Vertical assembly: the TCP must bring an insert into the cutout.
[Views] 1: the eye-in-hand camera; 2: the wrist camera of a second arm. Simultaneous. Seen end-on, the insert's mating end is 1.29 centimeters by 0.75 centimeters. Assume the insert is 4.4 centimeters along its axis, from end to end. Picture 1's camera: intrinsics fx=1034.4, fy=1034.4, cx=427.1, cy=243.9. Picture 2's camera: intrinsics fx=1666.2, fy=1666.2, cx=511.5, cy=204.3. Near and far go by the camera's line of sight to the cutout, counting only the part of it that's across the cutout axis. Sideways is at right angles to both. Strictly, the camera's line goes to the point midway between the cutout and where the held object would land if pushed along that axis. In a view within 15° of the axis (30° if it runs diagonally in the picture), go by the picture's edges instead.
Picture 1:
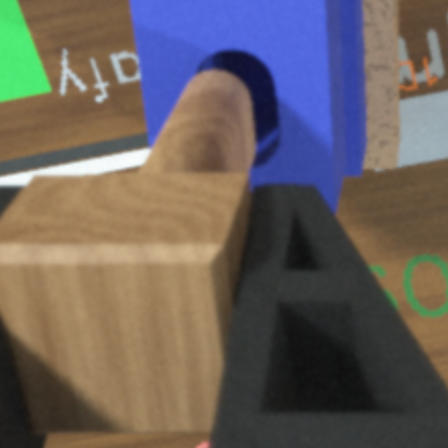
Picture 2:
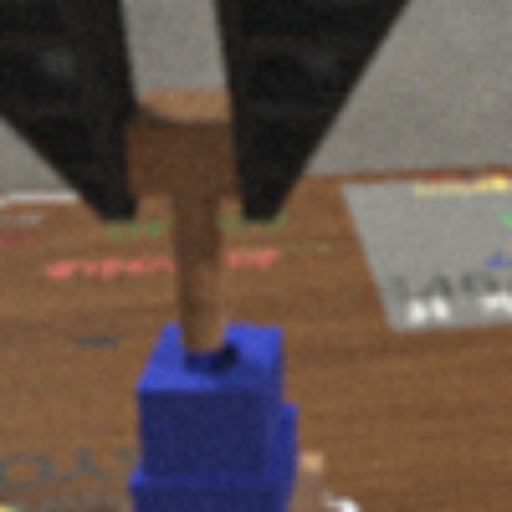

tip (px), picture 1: (220, 123)
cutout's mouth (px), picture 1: (237, 111)
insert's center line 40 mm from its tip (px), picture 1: (129, 324)
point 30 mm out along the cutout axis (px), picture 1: (180, 222)
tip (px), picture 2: (203, 335)
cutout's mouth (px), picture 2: (212, 356)
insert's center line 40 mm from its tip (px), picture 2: (190, 125)
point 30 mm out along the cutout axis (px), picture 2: (203, 199)
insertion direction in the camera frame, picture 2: [-0.01, 0.94, 0.33]
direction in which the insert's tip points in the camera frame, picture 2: [-0.01, 0.92, 0.39]
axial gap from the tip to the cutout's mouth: 4.2 mm
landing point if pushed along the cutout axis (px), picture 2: (205, 356)
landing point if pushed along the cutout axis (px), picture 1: (227, 111)

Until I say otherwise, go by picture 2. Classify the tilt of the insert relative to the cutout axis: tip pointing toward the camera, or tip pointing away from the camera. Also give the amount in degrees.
away, 3 degrees

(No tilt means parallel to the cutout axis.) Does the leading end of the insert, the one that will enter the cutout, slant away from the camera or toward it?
away

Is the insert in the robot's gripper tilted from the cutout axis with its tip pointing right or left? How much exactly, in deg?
right, 1 degree

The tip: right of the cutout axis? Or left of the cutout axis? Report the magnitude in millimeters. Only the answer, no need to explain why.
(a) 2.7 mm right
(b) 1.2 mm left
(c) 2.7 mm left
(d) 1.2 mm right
b

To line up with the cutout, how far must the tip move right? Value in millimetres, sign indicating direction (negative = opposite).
+1.2
